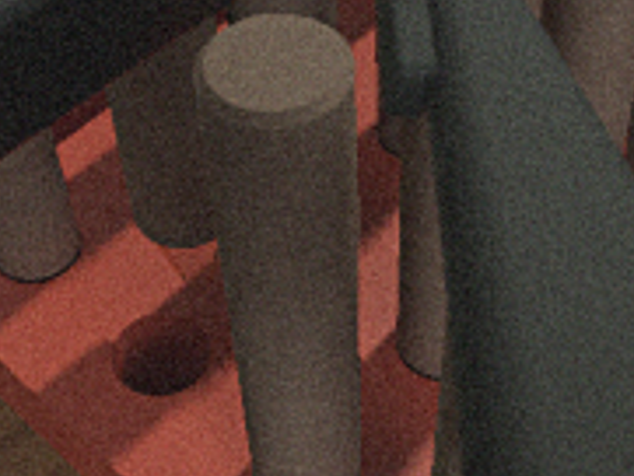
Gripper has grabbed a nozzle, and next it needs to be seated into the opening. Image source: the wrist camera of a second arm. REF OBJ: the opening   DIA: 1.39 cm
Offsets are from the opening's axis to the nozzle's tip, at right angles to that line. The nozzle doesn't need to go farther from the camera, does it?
No, it doesn't.
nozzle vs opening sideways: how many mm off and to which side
7.1 mm, right
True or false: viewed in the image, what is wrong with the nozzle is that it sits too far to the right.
True
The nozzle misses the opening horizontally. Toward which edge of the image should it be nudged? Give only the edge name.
left
